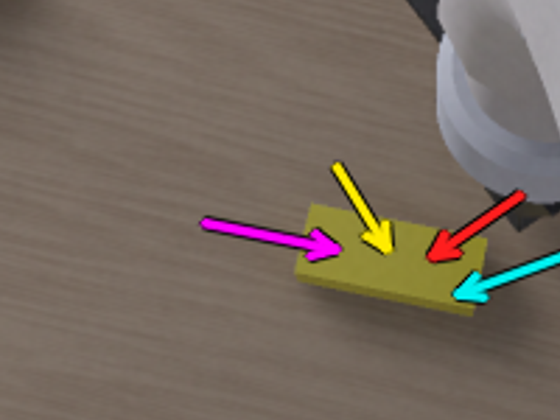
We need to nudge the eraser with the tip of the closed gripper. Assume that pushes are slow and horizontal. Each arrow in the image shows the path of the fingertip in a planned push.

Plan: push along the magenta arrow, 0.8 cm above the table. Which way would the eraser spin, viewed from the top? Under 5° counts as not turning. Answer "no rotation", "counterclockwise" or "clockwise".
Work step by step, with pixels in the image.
The push goes from [205, 223] to [334, 249].
In the image, it goes mostly right.
The center of mass is at [391, 260].
The push's line passes through the center of mass.
Pushing right, through the center of mass, slides it with almost no turn.
Answer: no rotation
